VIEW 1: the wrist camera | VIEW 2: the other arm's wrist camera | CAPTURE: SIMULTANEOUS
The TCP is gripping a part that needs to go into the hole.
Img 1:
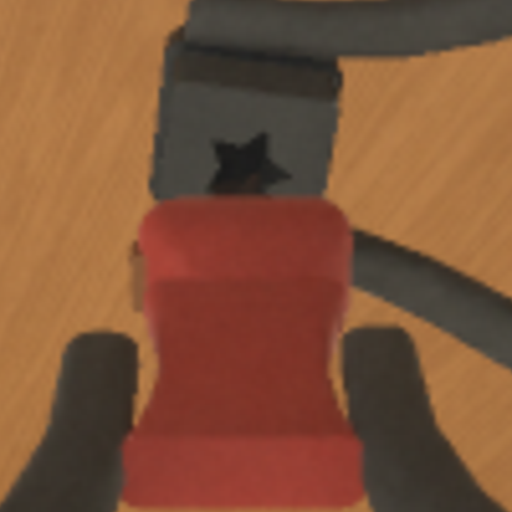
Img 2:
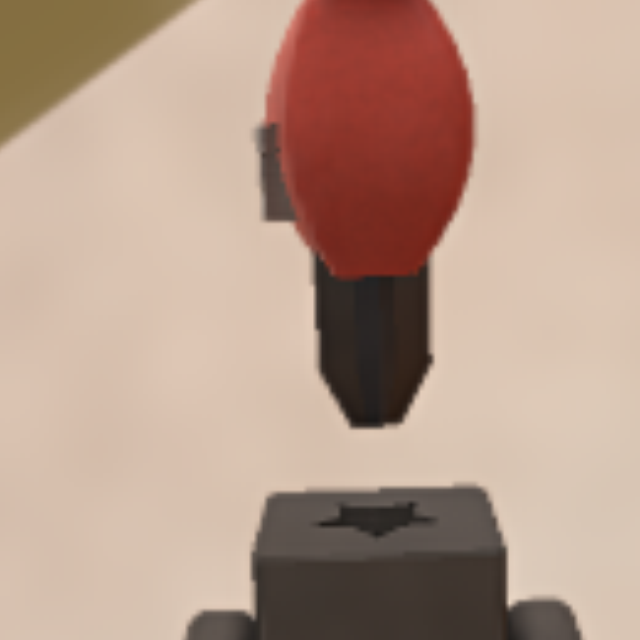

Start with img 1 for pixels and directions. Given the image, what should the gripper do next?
Turn the part 9° clockwise, as seen from its tail end. Then guide it straight in.
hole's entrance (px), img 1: x=245, y=170
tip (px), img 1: x=246, y=192
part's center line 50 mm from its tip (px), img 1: x=243, y=381
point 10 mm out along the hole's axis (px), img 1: x=247, y=197
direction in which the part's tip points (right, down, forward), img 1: [0.00, -0.48, 0.88]
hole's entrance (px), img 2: x=377, y=518
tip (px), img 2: x=375, y=424
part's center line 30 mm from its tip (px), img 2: x=359, y=41
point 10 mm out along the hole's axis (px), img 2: x=373, y=405
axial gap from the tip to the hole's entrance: 0.008 m
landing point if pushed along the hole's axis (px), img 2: x=378, y=518
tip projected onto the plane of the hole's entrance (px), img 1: x=245, y=170
